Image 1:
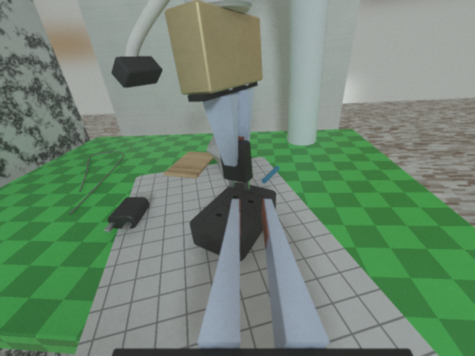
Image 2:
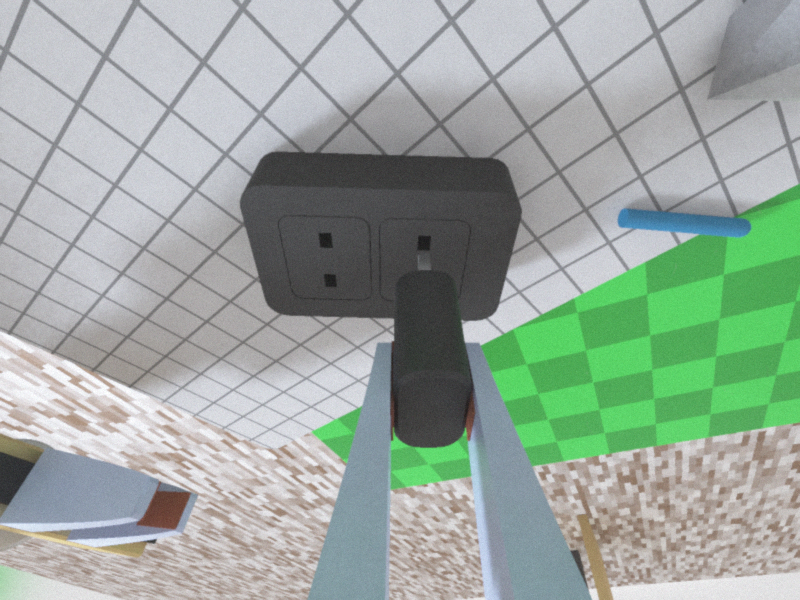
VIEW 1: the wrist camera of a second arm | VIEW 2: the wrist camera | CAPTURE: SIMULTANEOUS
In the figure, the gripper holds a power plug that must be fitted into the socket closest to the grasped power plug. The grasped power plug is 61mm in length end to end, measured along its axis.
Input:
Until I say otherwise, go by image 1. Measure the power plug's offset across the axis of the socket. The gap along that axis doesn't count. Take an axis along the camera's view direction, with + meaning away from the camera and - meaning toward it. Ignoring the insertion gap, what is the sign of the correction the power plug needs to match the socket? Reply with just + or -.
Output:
-

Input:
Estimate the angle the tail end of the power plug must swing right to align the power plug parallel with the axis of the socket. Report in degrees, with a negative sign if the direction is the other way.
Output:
2.5

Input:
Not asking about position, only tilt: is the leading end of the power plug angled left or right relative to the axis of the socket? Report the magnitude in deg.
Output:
Right, 2.5 degrees

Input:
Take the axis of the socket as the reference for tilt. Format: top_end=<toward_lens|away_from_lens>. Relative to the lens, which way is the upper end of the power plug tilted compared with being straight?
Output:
top_end=away_from_lens

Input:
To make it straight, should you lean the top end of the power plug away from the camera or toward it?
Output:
toward

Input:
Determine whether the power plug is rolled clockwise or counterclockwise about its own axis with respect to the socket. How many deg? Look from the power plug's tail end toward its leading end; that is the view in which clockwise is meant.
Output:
Counterclockwise, 1.4 degrees
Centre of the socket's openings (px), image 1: (243, 199)
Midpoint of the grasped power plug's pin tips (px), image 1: (239, 188)
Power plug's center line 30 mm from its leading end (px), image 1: (236, 166)
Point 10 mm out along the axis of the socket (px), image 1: (242, 193)
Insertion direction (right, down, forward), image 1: [0.06, 0.87, 0.49]
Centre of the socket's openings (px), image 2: (422, 264)
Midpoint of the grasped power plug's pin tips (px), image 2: (422, 282)
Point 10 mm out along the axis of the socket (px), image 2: (422, 279)
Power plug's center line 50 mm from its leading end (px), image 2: (429, 385)
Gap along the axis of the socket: 17 mm
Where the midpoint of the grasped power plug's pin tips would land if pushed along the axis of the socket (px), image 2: (421, 256)
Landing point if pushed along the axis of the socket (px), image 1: (240, 198)

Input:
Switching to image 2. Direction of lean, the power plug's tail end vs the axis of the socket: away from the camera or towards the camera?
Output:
Towards

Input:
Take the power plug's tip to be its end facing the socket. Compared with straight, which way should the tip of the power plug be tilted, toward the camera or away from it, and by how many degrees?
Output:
Toward the camera, 3.4°
